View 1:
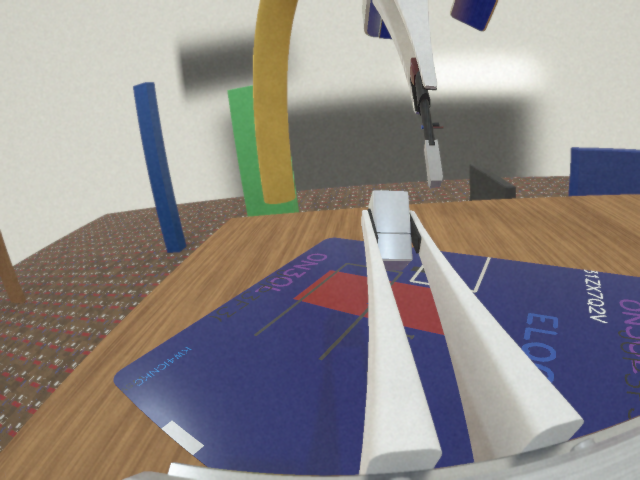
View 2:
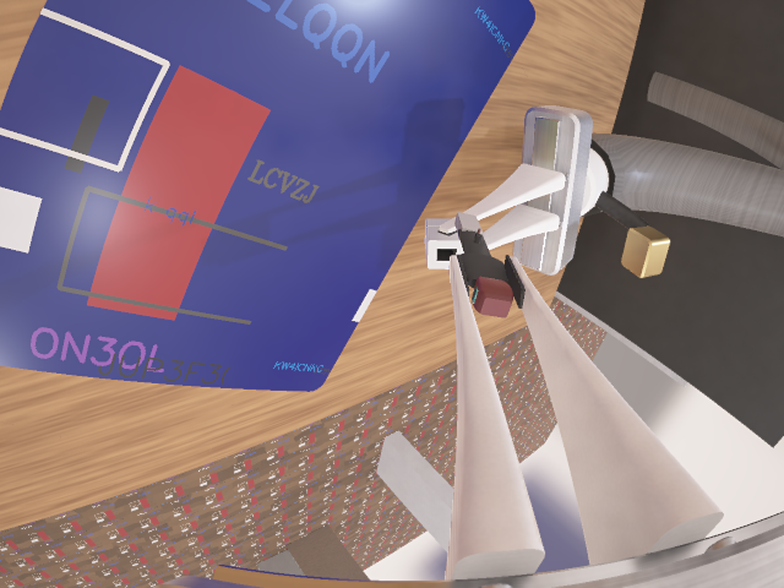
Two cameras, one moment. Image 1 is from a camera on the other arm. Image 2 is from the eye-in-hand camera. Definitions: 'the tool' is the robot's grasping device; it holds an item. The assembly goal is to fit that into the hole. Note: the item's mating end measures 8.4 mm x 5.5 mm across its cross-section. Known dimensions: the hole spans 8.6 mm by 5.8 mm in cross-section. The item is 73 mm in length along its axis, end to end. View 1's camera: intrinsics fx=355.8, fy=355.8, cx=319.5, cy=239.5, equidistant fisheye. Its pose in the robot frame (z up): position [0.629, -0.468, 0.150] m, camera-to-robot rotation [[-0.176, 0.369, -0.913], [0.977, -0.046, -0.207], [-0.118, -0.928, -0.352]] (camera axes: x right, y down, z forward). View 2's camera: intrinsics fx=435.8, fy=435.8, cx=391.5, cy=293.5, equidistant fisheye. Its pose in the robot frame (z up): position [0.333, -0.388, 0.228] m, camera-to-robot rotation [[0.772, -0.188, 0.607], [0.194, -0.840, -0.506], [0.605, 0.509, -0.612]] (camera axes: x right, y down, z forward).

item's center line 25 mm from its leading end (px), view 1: (429, 135)
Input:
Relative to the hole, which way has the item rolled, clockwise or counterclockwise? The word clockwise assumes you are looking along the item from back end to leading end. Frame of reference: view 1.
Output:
clockwise
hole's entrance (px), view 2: (446, 254)
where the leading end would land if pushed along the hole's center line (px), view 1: (437, 194)
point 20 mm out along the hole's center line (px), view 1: (384, 159)
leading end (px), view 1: (435, 184)
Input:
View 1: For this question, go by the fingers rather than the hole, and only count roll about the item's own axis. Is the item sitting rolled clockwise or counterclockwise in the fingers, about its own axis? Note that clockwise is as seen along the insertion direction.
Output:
clockwise
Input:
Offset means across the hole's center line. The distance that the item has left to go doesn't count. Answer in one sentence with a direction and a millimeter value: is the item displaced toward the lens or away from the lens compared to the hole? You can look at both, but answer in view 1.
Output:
It is displaced 1 mm toward the lens.
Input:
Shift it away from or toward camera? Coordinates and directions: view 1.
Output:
Away
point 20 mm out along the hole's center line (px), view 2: (450, 275)
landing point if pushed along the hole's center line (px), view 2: (463, 214)
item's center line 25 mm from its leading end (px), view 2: (473, 241)
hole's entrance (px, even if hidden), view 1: (387, 199)
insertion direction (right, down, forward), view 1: [-0.02, 0.95, -0.30]
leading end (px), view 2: (464, 218)
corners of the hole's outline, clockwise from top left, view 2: (437, 249), (455, 249), (455, 260), (437, 260)
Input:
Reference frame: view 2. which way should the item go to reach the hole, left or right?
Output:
left
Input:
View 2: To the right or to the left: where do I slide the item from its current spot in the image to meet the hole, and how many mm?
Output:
To the left, 12 mm
